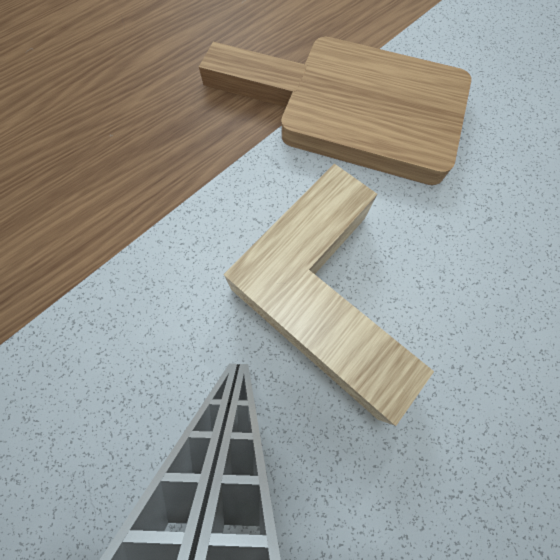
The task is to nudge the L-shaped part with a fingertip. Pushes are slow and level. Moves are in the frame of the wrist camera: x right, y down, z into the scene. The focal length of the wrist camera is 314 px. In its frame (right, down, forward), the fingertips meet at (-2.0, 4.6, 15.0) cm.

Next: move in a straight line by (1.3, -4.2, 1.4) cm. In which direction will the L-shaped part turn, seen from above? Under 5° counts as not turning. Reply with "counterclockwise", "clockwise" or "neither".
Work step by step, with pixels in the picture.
The push goes from (239, 376) to (267, 286).
In the picture, it goes mostly up.
The center of mass is at (319, 287).
The push's line passes left of the center of mass.
Pushing up, left of the center of mass, turns it clockwise.
Answer: clockwise

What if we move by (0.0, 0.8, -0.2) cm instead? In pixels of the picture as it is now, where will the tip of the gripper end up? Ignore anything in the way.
(238, 394)

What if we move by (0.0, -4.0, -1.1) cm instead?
(235, 293)
